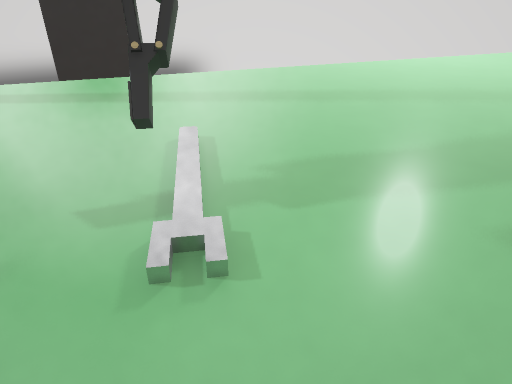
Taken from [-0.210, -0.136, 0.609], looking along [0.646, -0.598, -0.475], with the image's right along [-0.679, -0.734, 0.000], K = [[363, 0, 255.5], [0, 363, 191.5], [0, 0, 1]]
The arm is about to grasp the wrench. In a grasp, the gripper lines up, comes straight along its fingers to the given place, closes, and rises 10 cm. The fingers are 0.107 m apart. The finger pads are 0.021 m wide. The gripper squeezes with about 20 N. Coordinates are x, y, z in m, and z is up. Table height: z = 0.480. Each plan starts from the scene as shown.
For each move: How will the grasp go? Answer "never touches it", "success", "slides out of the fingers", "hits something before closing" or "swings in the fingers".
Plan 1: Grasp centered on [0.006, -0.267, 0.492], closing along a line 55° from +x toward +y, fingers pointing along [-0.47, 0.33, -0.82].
success
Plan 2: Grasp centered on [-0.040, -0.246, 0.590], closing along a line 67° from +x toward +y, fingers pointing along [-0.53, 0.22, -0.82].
never touches it
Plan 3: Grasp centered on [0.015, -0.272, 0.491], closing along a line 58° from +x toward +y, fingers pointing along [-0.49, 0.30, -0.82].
success
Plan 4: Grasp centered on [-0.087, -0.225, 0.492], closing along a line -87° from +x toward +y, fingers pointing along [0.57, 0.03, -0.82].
slides out of the fingers
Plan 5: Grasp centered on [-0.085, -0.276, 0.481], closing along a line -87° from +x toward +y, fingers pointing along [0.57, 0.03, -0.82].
hits something before closing
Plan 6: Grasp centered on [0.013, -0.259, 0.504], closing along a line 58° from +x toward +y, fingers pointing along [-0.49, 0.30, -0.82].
never touches it
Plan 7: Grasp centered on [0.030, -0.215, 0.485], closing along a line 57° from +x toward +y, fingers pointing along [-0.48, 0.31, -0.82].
hits something before closing
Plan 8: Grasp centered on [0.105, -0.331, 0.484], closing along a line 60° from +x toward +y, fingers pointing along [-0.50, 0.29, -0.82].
hits something before closing
